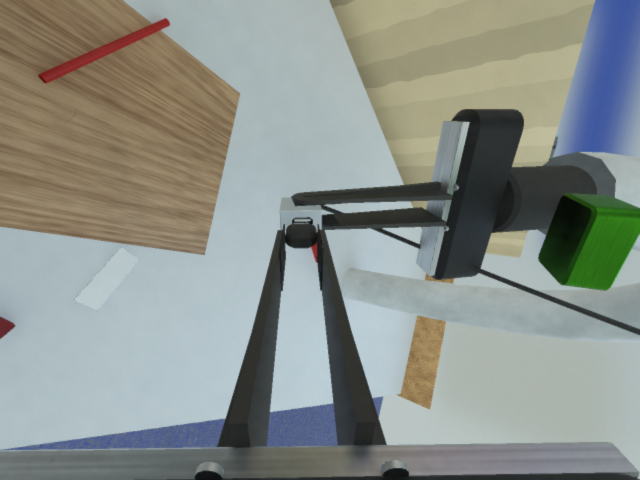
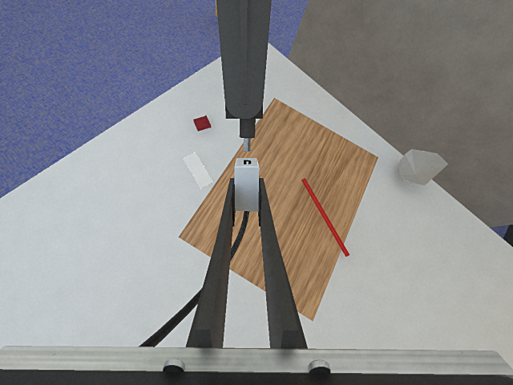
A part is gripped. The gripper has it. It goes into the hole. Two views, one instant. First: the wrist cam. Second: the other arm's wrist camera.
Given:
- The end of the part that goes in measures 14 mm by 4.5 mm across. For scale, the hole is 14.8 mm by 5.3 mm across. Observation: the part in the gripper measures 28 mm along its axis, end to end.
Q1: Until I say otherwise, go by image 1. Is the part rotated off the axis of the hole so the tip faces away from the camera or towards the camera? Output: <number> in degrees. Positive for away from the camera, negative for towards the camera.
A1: 1

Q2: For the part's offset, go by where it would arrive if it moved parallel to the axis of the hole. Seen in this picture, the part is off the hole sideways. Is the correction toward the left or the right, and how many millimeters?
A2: Toward the right, 1.1 mm

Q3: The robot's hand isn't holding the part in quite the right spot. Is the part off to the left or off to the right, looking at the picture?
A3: It's off to the left.

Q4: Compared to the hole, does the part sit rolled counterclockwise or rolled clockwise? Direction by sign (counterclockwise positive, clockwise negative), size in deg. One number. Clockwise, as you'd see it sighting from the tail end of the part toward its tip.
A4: 1
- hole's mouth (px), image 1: [302, 220]
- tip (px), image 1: [301, 225]
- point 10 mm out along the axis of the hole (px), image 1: [302, 226]
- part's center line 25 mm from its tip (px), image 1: [301, 241]
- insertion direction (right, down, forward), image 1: [-0.03, -0.42, 0.91]
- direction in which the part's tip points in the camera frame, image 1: [-0.01, -0.40, 0.92]
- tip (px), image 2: [246, 150]
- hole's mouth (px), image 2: [247, 162]
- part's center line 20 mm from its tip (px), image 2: [247, 120]
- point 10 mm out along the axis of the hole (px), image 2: [247, 147]
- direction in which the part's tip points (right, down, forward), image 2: [-0.02, 0.95, 0.31]
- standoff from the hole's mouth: 8.1 mm
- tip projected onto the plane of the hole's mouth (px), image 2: [246, 161]
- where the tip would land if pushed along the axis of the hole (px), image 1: [300, 221]

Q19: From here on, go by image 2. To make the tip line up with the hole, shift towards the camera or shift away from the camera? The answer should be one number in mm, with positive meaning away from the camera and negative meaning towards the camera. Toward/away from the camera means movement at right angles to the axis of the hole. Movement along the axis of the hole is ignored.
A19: -1.1

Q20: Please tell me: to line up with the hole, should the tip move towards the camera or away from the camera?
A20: towards
